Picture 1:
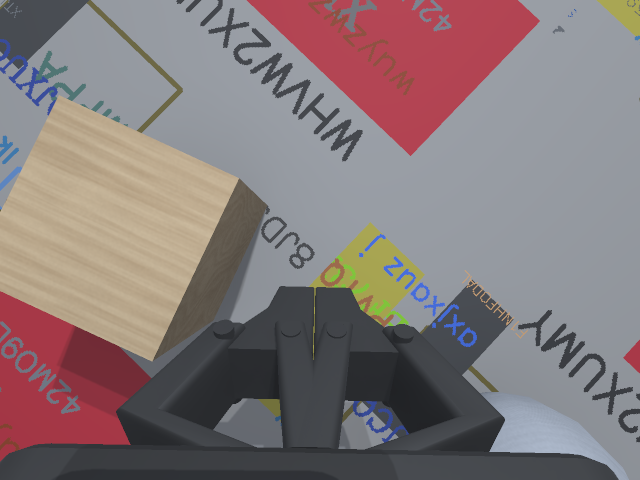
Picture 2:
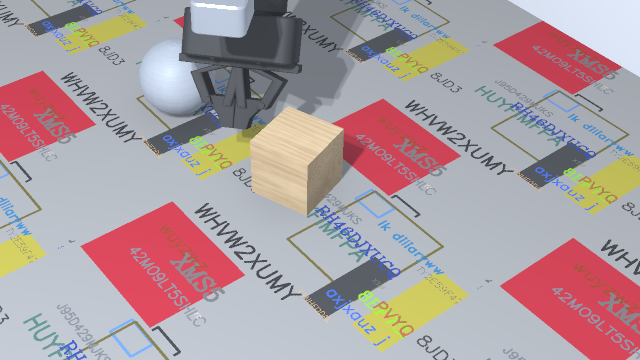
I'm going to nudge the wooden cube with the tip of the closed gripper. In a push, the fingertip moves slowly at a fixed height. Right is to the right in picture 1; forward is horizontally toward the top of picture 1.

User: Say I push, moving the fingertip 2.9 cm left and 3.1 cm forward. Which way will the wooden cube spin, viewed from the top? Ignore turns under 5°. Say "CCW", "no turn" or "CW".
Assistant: CCW

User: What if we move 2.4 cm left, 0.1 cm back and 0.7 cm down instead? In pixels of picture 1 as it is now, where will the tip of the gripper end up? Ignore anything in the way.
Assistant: (235, 310)

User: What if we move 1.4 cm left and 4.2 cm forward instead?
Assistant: (267, 167)

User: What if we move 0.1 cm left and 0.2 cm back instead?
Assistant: (310, 318)

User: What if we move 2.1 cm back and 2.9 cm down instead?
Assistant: (314, 355)

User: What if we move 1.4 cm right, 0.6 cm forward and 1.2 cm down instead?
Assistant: (358, 287)
